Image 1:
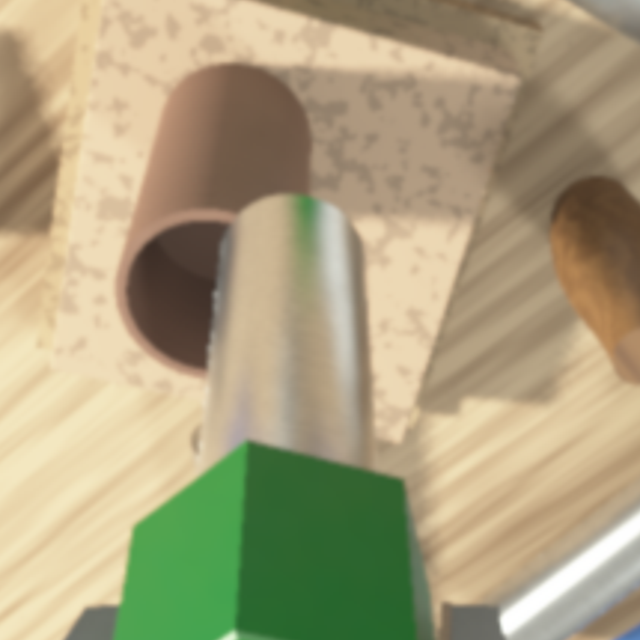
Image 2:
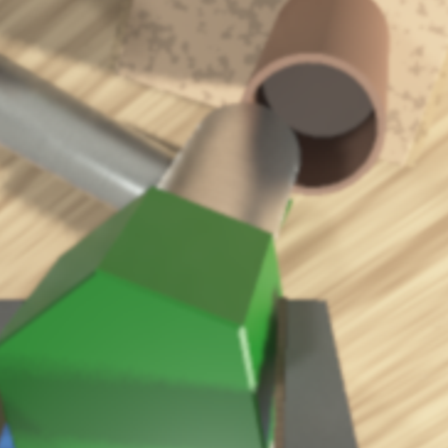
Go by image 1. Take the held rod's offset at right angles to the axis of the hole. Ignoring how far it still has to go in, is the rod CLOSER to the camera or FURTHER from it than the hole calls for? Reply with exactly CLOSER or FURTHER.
CLOSER
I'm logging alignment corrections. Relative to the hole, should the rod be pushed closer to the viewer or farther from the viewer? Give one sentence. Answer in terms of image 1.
It should be pushed farther from the viewer.
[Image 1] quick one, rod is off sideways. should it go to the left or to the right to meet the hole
to the left
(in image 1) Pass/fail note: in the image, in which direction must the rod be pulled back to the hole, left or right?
Left
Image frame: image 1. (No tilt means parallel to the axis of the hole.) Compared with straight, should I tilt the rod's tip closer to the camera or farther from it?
Farther from the camera.
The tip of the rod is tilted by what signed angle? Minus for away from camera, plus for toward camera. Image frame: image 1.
+2.9°
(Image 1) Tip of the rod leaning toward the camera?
Yes
